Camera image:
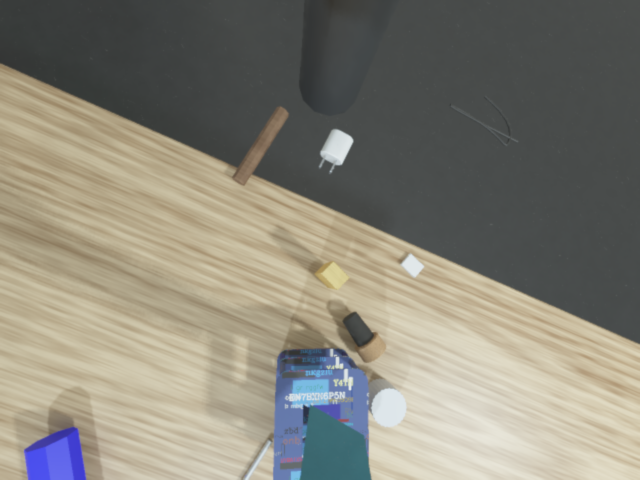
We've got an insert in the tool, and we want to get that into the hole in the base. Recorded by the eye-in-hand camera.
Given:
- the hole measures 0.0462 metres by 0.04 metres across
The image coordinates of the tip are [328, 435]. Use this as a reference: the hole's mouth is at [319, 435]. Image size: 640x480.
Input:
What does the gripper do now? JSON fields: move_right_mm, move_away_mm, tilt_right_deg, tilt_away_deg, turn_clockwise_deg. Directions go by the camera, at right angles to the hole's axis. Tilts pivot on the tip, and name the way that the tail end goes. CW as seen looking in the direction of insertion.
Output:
{"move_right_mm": -5.9, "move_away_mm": 17.8, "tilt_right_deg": 11, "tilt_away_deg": -3, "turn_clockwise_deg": 2}
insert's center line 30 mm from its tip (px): [327, 469]
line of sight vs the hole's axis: 27°
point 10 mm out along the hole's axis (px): [321, 442]
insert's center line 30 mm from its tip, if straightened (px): [337, 464]
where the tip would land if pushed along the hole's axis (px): [321, 409]
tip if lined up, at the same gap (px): [327, 466]
